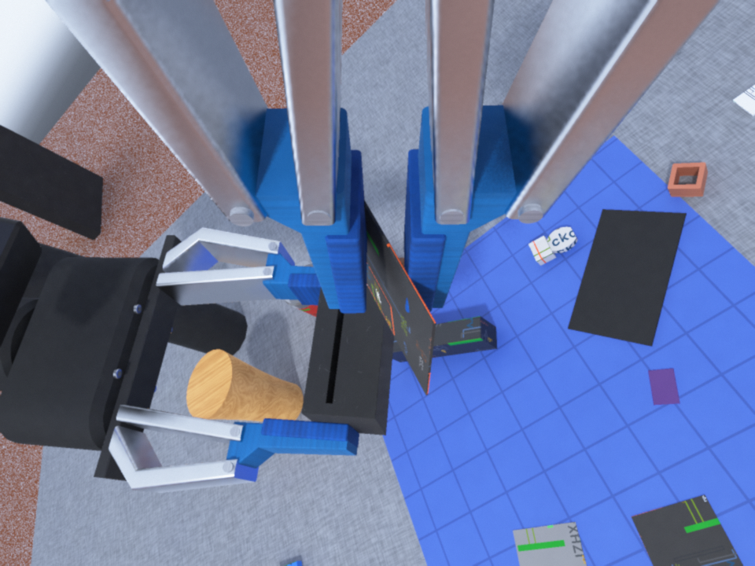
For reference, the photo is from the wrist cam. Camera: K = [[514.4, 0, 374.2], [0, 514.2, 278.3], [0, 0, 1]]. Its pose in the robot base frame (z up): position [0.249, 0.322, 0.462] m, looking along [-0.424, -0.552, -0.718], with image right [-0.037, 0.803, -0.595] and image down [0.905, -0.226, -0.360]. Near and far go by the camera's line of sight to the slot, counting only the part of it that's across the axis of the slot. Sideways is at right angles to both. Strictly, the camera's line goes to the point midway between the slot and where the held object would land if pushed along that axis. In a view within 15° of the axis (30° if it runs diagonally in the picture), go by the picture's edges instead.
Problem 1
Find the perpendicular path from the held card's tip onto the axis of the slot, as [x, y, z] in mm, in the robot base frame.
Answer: [-2.8, -22.7, 13.0]
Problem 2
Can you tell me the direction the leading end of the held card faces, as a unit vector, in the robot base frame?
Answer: [-0.02, -0.54, -0.84]
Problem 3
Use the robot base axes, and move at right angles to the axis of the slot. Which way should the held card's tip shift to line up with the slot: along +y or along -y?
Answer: -y
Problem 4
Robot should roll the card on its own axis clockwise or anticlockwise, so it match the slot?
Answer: clockwise
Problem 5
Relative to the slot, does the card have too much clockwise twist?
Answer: No.
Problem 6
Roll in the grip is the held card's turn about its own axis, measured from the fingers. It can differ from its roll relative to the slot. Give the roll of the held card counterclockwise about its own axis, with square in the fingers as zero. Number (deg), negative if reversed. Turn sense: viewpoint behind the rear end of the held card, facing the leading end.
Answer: 26.4
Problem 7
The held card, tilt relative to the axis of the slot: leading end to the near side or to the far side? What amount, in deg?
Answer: 2.4° to the far side
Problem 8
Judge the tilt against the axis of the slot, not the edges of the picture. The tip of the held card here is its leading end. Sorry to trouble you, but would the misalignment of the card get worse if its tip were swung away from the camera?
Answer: Yes
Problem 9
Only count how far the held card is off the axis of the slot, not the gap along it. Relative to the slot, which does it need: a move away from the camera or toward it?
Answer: away
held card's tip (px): (395, 335)
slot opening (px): (337, 338)
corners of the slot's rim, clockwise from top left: (342, 280), (348, 280), (332, 403), (325, 403)
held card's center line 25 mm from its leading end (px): (392, 315)
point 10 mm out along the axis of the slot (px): (333, 331)
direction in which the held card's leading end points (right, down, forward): [0.07, 0.40, 0.91]
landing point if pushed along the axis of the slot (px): (397, 344)
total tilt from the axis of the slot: 3.0°
